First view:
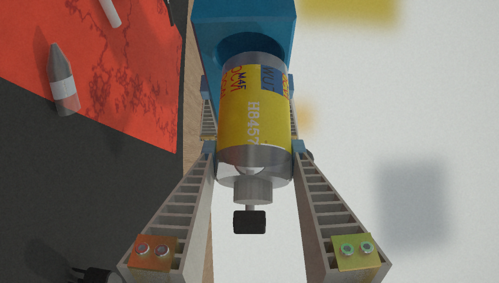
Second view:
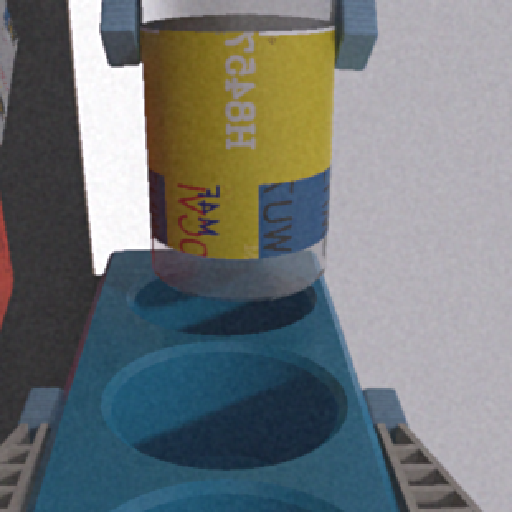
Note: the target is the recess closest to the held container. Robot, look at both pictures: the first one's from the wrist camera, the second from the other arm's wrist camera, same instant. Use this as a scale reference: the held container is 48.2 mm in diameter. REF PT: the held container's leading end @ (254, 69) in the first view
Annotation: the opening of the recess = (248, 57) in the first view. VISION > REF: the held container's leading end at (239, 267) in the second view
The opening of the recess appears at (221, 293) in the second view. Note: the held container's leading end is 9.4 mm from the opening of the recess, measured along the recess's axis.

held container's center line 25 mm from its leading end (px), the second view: (238, 181)
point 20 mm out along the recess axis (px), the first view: (248, 78)
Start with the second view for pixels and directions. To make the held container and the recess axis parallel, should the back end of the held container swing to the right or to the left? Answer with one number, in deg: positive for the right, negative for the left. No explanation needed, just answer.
1
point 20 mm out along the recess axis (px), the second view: (222, 227)
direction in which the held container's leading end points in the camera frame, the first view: [0.02, -0.93, 0.36]
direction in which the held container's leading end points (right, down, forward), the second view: [0.02, 0.84, 0.54]
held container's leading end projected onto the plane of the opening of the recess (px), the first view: (254, 60)
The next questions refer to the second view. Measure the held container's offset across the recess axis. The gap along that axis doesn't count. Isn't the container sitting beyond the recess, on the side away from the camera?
No
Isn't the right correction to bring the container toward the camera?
No
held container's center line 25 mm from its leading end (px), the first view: (254, 99)
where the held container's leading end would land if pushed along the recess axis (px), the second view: (238, 298)
